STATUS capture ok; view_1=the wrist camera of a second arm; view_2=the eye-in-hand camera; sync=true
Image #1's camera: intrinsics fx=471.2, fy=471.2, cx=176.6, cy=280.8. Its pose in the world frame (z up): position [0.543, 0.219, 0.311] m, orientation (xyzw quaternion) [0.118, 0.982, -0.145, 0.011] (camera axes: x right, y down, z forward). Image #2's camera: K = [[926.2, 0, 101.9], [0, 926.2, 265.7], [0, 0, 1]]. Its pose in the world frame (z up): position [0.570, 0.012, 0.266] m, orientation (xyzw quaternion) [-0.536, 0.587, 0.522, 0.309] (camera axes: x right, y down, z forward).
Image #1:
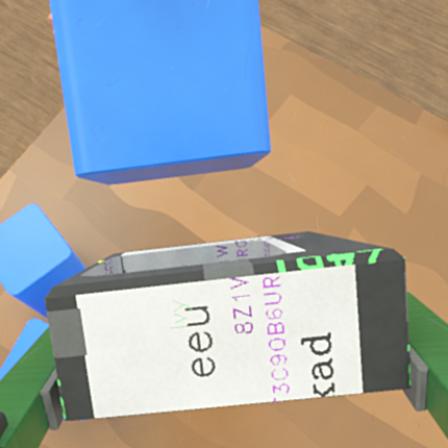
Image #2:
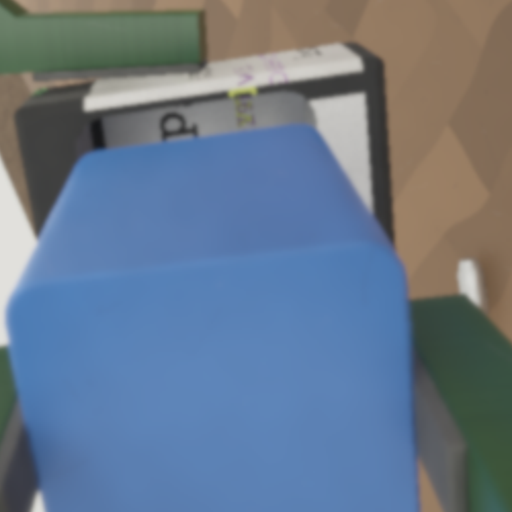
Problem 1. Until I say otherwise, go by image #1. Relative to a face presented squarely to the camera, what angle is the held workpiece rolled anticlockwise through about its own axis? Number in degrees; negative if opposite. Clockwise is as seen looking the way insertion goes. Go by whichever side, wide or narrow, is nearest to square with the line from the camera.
-2

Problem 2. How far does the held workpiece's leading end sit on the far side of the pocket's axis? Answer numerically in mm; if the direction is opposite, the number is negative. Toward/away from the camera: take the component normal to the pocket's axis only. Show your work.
Image #1: leading end at (175, 171), pocket at (184, 255)
Image #2: leading end at (210, 256), pocket at (205, 220)
Let g be the gap along the axis, d the offset away from image #1's camera, and s the offset to the right in image #1
s ≈ 0.2 mm
In image #1 it looks 21.1 mm out along the axis: 1.0 g + 0.1 d = 21.1
In image #2 it looks 0.5 mm across the axis (right is positive): 0.99 d + 0.11 s = 0.5
Solving: g = 21.1 mm, d = 0.5 mm
Final answer: 0.5

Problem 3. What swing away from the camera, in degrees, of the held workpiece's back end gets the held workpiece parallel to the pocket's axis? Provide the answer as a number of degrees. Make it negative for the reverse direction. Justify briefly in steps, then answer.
If it were straight, the held workpiece would be seen about 95° from end-on
It's seen about 94° from end-on
Its back end leans 95 - 94 = 1° nearer to the camera, so its leading end points further from the camera
Final answer: 1

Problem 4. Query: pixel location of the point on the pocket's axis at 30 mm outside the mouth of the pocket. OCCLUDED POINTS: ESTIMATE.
(170, 135)

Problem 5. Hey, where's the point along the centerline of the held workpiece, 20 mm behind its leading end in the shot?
(166, 88)

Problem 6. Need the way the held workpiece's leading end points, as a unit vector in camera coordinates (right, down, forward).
[0.12, 0.98, 0.15]

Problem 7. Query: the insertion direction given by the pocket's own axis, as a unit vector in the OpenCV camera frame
[0.12, 0.98, 0.15]

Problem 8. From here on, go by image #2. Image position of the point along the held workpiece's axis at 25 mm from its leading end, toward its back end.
(212, 311)

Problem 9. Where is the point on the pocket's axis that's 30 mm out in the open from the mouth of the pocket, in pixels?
(207, 272)

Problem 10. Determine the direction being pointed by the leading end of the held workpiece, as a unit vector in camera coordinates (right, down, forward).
[0.09, -0.34, 0.94]

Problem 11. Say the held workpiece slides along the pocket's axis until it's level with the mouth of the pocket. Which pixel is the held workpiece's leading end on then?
(208, 221)

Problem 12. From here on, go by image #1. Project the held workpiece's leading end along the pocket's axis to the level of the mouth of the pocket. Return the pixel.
(185, 255)

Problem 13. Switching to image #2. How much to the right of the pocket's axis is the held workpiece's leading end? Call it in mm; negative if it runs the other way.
0.5
